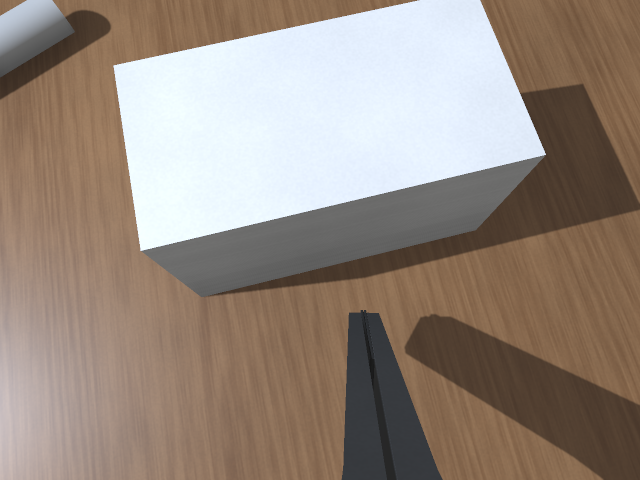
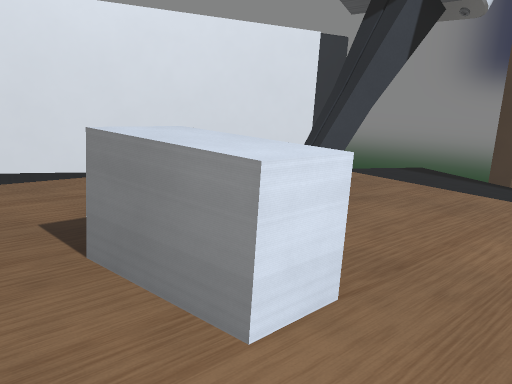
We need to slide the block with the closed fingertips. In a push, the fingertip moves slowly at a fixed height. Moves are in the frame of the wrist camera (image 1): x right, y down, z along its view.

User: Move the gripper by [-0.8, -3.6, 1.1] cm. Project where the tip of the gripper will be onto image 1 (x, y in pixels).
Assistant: [332, 204]

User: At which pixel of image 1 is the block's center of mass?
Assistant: [322, 160]

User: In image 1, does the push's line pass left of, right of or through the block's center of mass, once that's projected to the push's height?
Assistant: Through it

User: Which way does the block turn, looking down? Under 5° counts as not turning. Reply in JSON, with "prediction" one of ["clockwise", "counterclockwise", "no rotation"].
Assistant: {"prediction": "no rotation"}

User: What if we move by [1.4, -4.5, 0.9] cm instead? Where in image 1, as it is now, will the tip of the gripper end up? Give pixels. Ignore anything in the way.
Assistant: [406, 173]

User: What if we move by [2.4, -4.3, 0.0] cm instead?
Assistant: [448, 175]

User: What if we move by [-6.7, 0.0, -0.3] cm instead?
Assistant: [116, 333]

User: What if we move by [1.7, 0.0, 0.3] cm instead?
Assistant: [421, 329]

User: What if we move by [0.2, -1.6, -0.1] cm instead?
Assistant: [368, 273]
